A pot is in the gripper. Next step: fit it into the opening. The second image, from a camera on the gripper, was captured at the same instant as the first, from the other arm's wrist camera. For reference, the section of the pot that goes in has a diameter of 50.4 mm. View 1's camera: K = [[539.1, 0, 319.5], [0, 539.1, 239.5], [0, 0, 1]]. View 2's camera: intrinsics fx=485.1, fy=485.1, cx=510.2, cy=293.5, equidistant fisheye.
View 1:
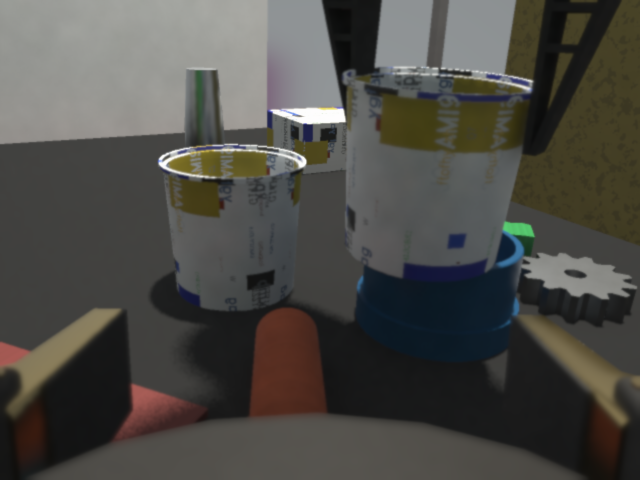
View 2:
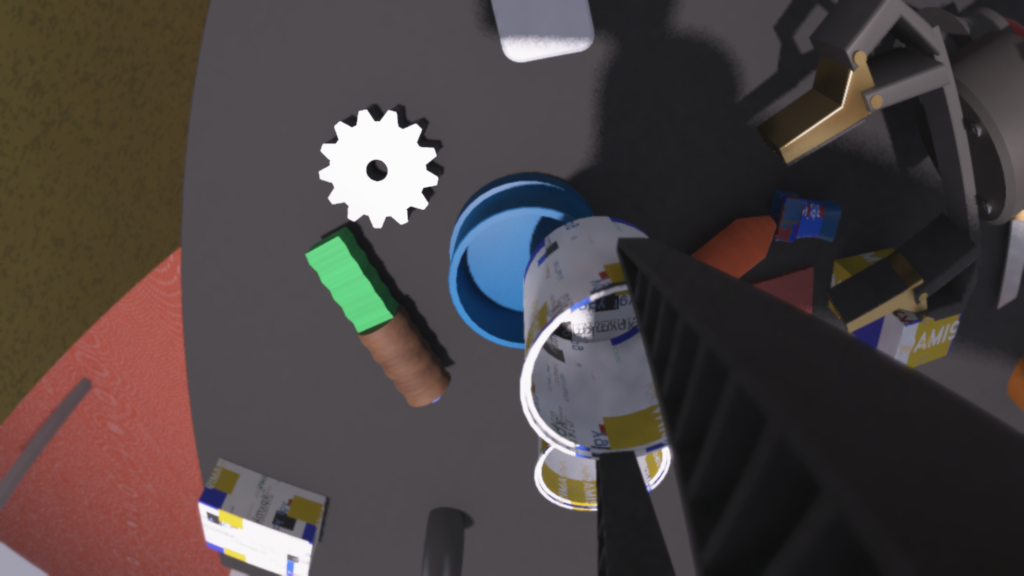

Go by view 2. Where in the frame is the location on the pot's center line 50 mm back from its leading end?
[629, 370]
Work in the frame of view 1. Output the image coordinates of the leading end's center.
[419, 246]
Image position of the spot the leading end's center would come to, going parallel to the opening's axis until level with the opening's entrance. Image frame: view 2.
[592, 279]
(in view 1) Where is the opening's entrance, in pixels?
[443, 237]
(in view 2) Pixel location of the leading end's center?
[594, 284]
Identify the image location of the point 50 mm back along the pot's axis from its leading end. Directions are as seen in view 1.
[437, 97]
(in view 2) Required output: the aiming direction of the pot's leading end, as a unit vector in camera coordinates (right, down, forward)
[-0.04, -0.48, 0.88]
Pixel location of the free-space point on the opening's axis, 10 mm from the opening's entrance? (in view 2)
[530, 298]
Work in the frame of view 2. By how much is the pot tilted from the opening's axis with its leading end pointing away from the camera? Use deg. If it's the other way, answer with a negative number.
1
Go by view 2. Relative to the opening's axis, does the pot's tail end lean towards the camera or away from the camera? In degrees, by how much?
towards, 1°
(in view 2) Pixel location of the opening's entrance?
[529, 284]
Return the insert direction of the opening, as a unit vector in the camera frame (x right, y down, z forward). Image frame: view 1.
[-0.04, 0.93, 0.37]
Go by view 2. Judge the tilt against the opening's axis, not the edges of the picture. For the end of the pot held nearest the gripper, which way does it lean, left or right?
right
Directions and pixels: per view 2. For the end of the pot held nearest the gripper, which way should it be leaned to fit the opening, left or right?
left
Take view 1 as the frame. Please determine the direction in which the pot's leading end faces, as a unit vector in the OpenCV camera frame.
[-0.04, 0.91, 0.41]
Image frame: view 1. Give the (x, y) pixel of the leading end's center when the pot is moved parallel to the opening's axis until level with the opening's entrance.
[417, 256]
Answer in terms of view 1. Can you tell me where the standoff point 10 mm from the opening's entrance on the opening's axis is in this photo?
[446, 212]
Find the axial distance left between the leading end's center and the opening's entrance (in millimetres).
4 mm
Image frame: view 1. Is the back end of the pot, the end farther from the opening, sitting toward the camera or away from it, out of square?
Toward the camera
